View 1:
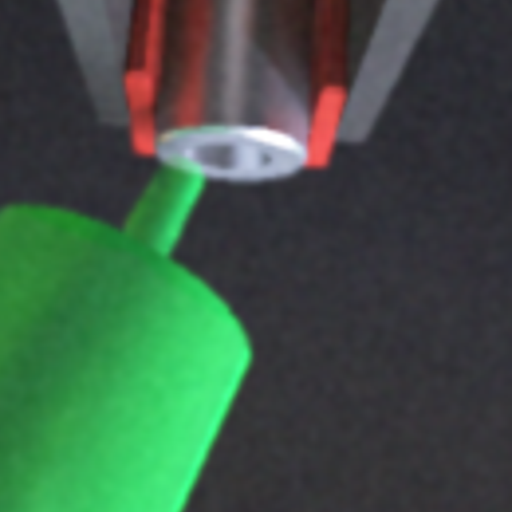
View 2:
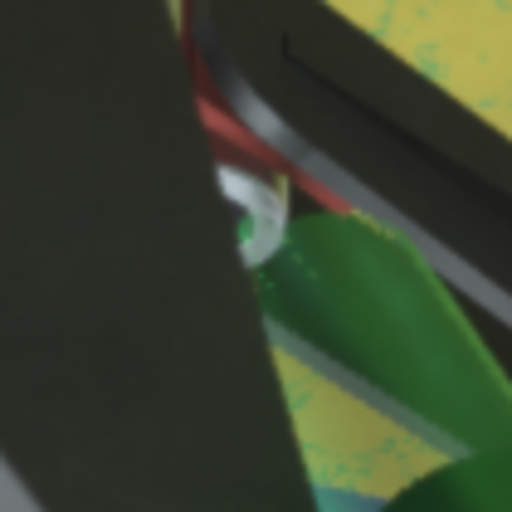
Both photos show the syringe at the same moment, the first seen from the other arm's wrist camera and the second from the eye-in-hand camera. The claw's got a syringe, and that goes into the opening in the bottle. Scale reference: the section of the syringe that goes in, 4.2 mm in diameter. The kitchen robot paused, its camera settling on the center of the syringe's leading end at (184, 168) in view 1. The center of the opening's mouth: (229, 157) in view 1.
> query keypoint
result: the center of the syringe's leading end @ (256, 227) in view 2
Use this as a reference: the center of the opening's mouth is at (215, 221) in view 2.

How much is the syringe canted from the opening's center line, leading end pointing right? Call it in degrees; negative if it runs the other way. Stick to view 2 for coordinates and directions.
-23.4

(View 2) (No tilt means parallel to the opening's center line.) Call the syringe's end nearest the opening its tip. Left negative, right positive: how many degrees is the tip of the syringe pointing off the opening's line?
-23.4°

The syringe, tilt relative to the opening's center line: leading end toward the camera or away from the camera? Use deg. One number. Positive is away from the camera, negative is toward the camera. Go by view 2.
8.8

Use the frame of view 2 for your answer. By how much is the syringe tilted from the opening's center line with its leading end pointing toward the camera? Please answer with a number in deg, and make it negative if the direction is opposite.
-8.8

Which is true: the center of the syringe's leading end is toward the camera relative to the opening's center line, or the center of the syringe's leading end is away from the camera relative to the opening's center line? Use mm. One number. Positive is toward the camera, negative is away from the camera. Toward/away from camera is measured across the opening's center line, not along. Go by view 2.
1.9
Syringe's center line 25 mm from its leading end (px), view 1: (36, 437)
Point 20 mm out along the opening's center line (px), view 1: (211, 396)
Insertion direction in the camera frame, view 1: [0.07, -0.91, 0.40]
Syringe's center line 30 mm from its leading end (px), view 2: (396, 448)
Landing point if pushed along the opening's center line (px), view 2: (256, 212)
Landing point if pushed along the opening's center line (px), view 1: (186, 146)

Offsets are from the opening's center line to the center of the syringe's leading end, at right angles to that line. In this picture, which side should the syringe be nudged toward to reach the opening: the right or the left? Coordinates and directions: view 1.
It should be nudged toward the right.
